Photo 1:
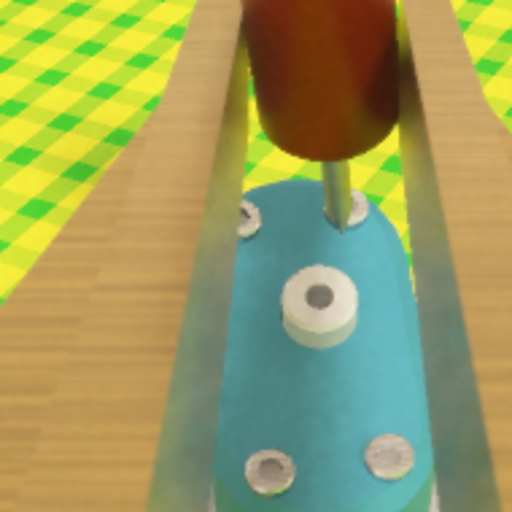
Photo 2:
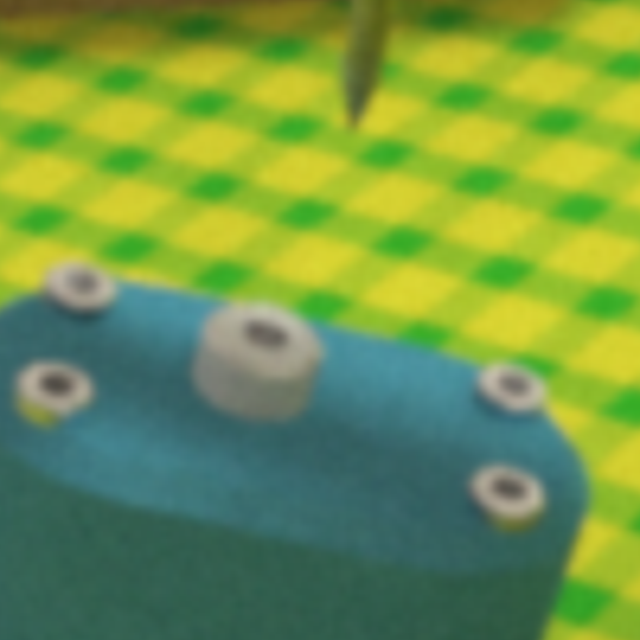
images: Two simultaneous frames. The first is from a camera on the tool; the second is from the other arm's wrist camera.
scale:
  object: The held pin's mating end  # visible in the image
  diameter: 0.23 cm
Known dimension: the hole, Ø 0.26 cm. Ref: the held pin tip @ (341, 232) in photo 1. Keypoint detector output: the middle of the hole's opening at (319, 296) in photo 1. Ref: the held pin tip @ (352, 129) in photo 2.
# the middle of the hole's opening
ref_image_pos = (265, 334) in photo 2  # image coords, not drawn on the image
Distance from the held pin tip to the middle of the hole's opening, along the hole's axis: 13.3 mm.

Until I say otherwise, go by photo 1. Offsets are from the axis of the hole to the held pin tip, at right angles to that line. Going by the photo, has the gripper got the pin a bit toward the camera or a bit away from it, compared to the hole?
A bit toward the camera, 1.4 mm.

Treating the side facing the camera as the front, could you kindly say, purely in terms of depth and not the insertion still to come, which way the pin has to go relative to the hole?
Toward the back
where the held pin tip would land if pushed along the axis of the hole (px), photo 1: (340, 310)
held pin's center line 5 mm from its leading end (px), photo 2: (365, 53)
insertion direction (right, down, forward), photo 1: [0.00, 0.60, 0.80]

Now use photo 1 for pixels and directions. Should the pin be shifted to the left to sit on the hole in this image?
Yes

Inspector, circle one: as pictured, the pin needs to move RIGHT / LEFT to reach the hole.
Left
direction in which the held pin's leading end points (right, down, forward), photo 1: [0.07, 0.66, 0.74]
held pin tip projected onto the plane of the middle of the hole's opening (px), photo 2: (297, 325)
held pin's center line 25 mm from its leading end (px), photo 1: (321, 27)
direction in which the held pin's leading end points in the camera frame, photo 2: [-0.19, 0.81, 0.56]
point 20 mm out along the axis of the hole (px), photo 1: (319, 173)

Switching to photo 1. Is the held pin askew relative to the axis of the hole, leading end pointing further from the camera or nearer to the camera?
nearer

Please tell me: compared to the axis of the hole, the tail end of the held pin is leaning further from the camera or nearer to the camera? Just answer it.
further

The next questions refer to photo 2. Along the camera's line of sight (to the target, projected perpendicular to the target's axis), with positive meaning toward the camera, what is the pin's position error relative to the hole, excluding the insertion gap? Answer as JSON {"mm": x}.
{"mm": -1.7}

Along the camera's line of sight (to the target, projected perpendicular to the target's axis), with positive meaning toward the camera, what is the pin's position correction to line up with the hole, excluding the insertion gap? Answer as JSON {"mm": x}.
{"mm": 1.7}
